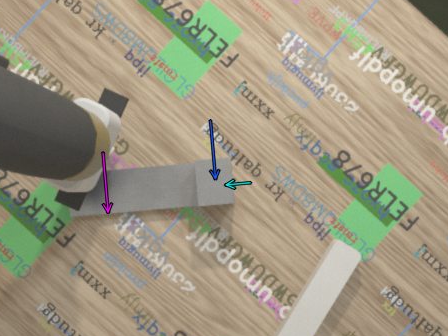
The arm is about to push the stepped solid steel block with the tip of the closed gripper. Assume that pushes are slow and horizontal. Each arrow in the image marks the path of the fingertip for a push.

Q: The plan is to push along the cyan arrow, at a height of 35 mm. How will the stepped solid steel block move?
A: It slides along with almost no turn.
